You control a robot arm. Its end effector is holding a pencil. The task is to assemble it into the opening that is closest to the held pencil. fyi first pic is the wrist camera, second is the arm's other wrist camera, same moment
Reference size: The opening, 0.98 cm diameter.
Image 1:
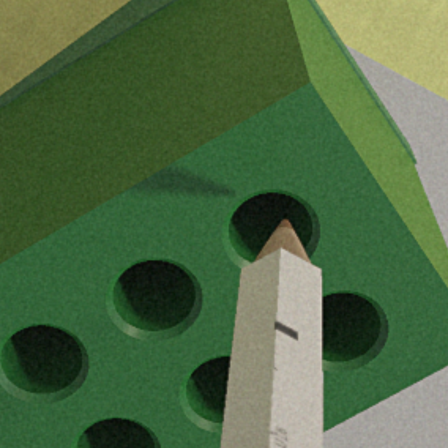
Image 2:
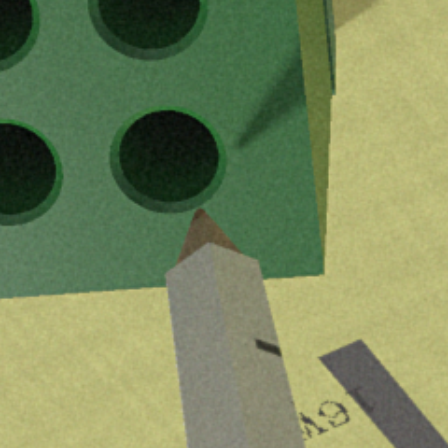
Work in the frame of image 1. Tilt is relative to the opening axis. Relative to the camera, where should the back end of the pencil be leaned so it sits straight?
Away from the camera
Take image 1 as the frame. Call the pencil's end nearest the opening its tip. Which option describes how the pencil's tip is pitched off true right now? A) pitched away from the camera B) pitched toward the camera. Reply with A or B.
A
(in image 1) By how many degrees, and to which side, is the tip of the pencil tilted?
6° to the right
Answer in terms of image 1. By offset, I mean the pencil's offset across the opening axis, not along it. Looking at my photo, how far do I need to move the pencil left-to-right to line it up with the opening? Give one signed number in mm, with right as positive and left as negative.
-2 mm
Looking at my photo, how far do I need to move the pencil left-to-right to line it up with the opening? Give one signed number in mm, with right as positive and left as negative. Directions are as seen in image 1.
-2 mm
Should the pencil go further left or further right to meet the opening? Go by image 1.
left
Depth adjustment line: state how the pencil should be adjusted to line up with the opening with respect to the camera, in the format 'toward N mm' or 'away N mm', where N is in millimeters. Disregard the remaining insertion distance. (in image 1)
away 4 mm
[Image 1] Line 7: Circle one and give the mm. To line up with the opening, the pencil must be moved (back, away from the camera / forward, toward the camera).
Back, away from the camera, 4 mm
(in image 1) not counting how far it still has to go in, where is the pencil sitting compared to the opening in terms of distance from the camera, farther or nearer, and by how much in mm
nearer, 4 mm
